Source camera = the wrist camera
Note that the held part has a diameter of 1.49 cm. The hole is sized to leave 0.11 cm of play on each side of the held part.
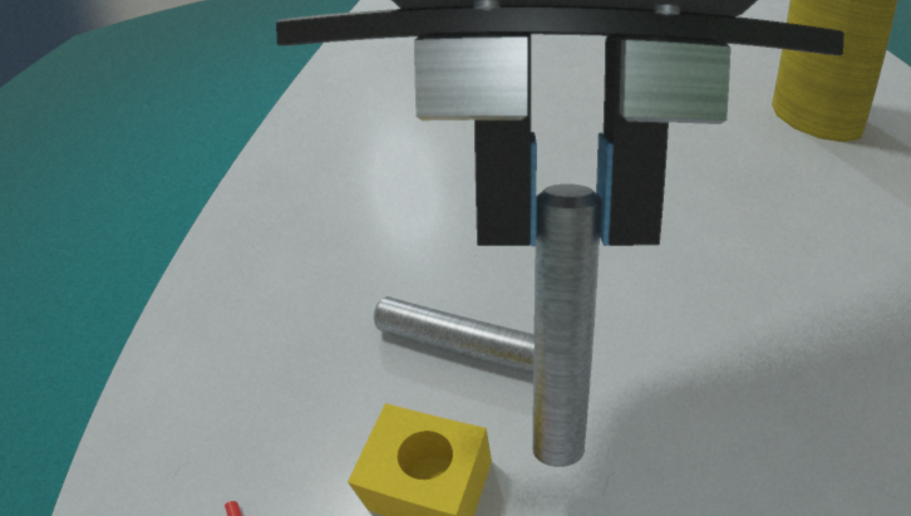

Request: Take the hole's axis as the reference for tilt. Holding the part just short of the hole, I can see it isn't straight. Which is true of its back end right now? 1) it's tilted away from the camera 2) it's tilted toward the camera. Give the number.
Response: 1
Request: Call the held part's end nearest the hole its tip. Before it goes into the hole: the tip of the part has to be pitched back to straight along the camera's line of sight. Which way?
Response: Away from the lens
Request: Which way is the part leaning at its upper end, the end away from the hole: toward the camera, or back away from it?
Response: Back away from it
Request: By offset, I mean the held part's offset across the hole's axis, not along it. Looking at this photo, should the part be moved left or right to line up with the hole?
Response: It should be moved left.
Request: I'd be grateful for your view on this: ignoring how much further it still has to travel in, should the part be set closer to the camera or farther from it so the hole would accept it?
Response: farther
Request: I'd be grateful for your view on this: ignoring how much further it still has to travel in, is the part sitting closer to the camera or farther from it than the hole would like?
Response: closer
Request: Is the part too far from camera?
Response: No
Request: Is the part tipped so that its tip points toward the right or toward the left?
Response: Its tip points toward the left.
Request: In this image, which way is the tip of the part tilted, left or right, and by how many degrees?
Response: Left, 5 degrees
